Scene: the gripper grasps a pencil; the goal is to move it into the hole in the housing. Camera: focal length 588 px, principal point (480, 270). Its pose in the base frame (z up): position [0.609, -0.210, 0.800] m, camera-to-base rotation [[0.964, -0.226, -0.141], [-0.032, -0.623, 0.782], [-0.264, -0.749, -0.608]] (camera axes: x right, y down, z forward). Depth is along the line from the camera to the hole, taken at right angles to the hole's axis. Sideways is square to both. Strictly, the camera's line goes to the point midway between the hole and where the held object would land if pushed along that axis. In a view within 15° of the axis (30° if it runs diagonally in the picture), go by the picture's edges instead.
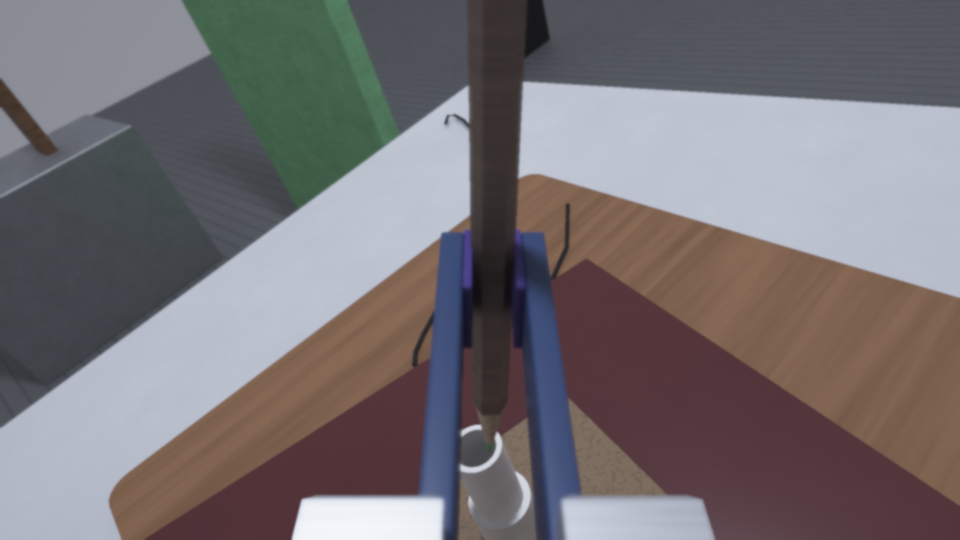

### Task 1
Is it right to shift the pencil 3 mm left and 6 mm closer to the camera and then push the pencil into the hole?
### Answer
Not yet. That move goes the wrong way. Tilt the pencil's top 14° left and 6° farther from the camera, pivoting on its leading end. Shift the pencil 3 mm left and 6 mm farther from the camera. Then guide it straight in.
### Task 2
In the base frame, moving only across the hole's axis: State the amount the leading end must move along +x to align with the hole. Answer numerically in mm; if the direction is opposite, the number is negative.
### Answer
-5
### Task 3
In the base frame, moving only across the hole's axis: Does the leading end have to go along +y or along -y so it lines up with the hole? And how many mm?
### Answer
+y, 5 mm
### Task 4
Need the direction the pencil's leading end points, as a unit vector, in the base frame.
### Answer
[-0.26, 0.02, -0.96]
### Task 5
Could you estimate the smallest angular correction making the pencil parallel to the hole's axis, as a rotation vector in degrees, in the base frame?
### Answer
[-1, -15, 0]
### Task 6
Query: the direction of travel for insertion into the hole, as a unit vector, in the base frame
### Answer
[0.00, 0.00, -1.00]
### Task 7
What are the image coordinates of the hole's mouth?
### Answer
(475, 447)
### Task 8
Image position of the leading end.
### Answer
(489, 450)
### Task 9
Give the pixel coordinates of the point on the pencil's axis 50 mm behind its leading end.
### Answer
(492, 295)
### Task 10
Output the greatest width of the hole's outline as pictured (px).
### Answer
44 px
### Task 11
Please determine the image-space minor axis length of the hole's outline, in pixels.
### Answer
35 px
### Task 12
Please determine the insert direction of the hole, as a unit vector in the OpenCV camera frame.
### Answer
[0.26, 0.75, 0.61]
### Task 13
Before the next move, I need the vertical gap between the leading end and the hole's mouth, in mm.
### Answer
5 mm
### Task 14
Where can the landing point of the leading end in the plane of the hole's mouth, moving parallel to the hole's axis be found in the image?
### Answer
(494, 461)
